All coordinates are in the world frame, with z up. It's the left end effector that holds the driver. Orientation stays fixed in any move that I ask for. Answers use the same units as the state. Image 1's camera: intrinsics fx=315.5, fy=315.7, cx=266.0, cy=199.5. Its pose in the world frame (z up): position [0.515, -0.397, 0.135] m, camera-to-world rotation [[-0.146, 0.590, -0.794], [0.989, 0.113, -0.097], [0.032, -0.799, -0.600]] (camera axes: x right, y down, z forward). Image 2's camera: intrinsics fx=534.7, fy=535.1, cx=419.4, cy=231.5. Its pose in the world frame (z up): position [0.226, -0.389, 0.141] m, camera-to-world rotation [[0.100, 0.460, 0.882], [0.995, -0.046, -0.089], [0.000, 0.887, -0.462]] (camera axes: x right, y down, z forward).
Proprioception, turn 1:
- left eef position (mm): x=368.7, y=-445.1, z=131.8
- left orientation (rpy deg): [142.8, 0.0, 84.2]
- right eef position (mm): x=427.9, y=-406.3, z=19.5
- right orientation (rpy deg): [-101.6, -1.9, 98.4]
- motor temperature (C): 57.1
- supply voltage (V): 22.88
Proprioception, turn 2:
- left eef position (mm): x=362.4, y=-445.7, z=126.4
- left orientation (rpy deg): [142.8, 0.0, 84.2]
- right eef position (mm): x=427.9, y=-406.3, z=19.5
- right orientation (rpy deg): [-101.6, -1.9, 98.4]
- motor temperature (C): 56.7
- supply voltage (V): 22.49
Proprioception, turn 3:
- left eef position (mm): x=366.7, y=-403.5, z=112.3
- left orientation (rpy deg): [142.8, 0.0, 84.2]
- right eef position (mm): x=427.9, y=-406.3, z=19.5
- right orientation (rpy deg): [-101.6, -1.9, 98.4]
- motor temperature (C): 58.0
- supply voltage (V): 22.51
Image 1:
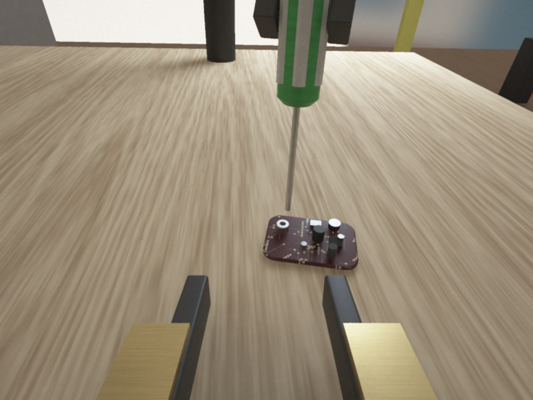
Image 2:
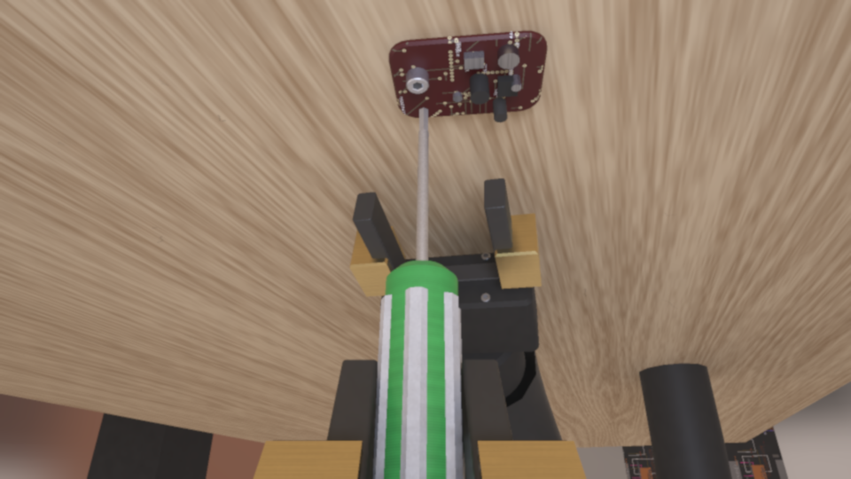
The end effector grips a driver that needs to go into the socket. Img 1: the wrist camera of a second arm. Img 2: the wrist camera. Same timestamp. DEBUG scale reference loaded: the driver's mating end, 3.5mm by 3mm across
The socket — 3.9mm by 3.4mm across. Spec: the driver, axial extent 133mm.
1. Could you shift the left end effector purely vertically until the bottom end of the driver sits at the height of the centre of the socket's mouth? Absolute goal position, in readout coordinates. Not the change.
x=366.7, y=-403.5, z=101.2
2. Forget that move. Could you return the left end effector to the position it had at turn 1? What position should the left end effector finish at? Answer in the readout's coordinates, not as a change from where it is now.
x=368.7, y=-445.1, z=131.8
